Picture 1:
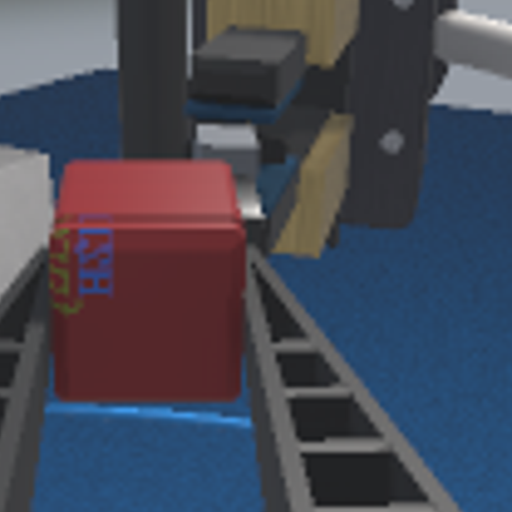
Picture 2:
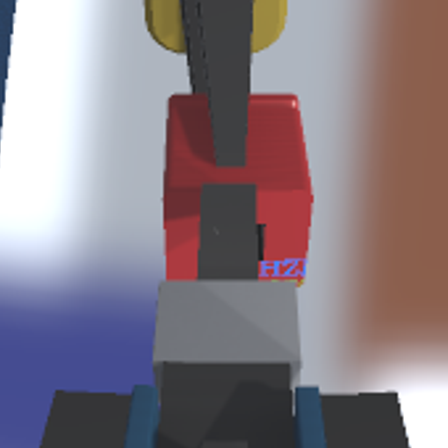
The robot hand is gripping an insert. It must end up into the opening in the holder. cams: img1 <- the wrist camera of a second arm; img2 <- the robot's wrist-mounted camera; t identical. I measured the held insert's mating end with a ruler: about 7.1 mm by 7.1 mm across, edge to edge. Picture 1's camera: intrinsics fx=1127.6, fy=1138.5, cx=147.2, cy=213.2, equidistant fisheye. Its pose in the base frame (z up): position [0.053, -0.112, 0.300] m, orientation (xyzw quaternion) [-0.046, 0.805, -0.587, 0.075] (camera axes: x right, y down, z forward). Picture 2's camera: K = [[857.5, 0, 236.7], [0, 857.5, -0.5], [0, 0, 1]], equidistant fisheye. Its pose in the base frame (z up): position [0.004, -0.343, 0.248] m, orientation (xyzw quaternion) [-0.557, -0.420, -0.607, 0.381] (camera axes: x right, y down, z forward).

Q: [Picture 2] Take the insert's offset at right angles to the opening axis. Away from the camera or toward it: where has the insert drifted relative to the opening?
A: Toward it
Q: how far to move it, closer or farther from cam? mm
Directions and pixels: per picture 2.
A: farther, 11.2 mm
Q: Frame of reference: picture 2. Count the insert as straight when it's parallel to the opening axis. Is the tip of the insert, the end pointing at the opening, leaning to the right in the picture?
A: Yes
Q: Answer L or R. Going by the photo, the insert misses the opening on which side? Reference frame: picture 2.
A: L
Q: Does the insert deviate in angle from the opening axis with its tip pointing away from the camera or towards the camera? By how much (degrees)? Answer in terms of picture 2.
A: away, 0.7°
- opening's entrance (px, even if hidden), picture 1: (147, 240)
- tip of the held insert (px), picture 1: (234, 241)
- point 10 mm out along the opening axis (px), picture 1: (147, 212)
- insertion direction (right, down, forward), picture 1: [0.00, 0.35, -0.94]
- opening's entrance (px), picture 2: (236, 243)
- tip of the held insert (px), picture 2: (229, 202)
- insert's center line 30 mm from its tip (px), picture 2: (227, 389)
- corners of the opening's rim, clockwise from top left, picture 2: (209, 224), (265, 223), (263, 261), (209, 261)
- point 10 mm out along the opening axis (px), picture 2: (239, 296)
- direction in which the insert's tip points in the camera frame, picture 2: [0.00, -0.49, 0.87]
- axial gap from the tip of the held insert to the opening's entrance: 3.0 mm
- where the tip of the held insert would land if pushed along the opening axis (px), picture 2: (228, 186)
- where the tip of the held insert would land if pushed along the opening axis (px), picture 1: (235, 250)
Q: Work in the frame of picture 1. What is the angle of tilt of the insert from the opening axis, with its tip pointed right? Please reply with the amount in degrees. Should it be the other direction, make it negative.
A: -0.4
